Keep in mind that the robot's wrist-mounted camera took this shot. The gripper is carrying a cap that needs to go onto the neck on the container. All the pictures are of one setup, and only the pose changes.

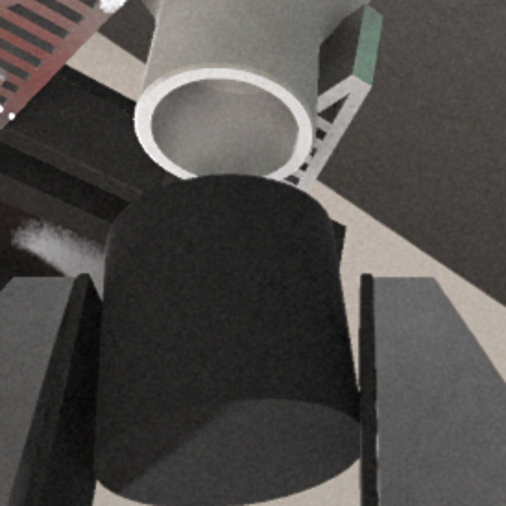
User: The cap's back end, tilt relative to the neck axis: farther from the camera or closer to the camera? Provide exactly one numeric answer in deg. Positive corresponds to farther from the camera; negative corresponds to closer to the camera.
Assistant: 1
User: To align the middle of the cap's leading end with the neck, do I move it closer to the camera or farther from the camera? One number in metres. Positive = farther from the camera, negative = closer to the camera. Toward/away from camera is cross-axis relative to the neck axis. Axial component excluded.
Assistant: -0.0060
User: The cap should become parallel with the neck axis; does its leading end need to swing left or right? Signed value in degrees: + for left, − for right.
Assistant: -8
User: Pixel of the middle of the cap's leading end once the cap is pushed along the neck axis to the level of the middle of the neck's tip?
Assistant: (232, 164)

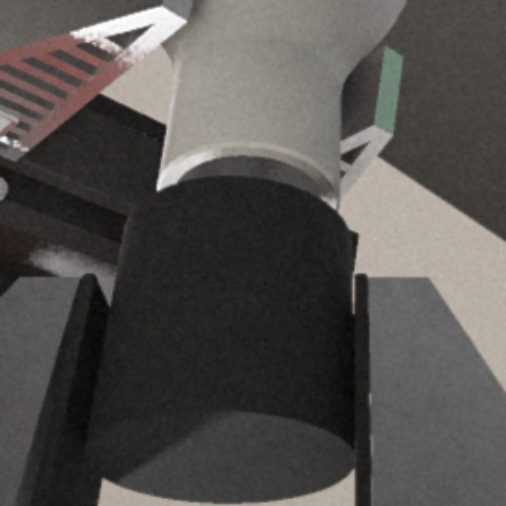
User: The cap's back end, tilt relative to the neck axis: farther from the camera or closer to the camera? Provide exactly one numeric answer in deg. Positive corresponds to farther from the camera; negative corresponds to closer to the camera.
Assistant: 0
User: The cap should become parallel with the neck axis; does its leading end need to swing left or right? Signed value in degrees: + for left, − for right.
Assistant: -1
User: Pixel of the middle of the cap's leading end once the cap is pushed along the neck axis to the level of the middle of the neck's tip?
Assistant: (242, 201)

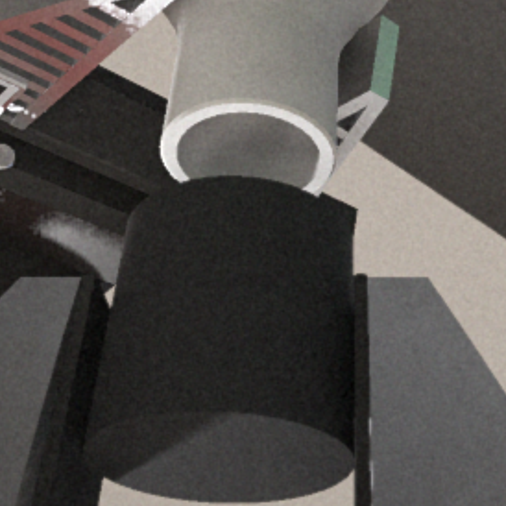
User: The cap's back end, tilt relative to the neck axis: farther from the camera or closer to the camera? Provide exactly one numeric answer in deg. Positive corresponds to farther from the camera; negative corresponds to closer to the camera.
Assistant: 0
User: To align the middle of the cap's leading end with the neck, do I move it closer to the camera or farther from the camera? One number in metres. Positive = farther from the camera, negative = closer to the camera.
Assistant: 0.0000
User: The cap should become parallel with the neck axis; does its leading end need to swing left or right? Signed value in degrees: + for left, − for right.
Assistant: 0
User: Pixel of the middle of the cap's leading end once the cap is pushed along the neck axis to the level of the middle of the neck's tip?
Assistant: (248, 159)

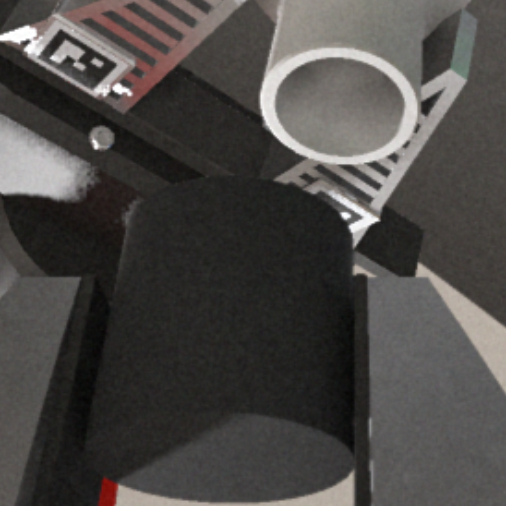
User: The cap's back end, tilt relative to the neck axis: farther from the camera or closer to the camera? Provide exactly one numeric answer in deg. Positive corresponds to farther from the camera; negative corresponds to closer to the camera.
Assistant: 7
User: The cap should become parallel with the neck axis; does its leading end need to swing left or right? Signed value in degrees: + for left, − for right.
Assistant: -6
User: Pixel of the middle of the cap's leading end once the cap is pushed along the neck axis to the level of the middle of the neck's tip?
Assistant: (271, 104)

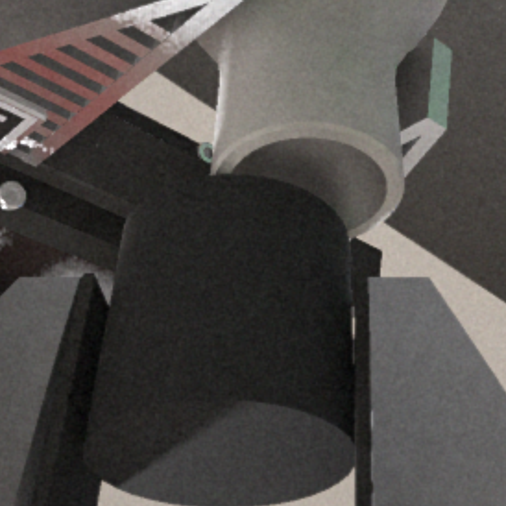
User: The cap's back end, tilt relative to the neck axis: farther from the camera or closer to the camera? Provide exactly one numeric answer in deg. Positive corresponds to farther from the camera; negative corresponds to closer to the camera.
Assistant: 0
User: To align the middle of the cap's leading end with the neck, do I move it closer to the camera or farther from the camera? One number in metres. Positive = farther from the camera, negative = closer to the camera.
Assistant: -0.0079
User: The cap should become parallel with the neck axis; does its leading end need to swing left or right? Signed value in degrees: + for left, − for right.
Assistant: 0
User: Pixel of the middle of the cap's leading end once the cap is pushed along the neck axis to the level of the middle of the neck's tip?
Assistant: (238, 227)

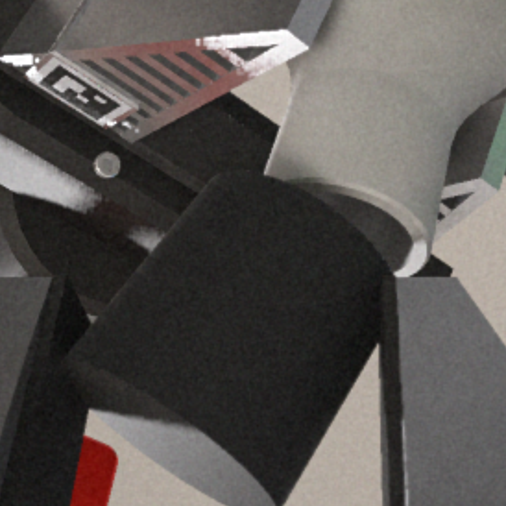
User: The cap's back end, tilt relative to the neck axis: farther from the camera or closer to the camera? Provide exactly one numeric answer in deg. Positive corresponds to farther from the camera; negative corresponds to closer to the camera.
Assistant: 3
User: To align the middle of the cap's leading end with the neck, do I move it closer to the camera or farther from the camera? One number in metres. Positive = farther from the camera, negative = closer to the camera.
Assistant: 0.0015
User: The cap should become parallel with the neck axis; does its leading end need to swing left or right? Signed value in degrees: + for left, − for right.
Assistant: 17
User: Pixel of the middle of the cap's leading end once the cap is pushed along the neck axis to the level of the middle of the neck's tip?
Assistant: (308, 221)

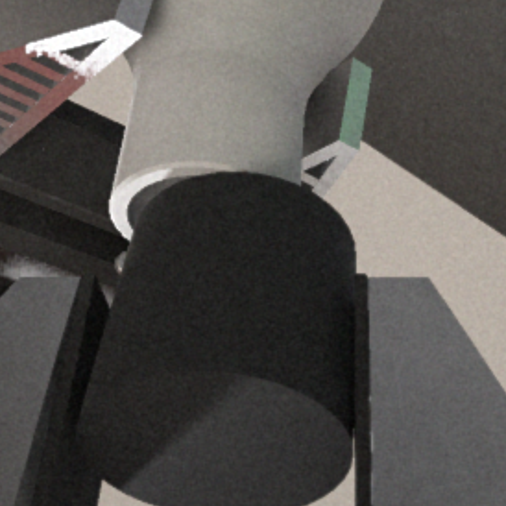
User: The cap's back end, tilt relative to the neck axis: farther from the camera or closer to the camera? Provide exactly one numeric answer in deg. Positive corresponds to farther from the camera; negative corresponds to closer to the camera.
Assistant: -11
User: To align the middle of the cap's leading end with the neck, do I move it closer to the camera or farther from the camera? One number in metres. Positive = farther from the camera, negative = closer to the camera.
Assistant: -0.0020
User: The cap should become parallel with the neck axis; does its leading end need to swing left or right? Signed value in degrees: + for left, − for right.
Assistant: 3
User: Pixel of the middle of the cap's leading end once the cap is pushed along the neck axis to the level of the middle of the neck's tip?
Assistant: (246, 233)

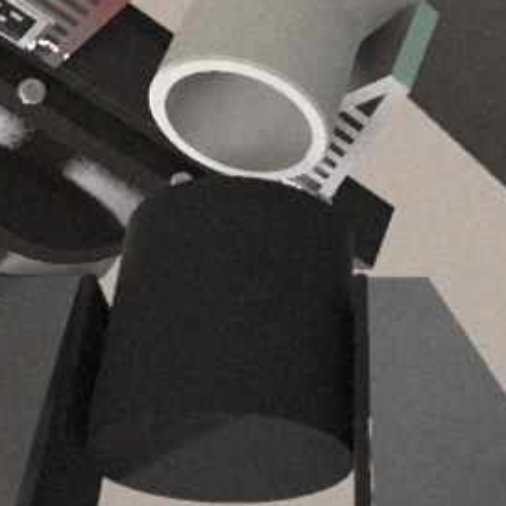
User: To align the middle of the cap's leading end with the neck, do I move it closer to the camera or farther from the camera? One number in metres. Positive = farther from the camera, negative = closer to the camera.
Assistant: -0.0073
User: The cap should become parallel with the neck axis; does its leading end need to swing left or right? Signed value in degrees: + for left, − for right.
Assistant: -11
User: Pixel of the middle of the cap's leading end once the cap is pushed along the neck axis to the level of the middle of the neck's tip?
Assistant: (265, 168)
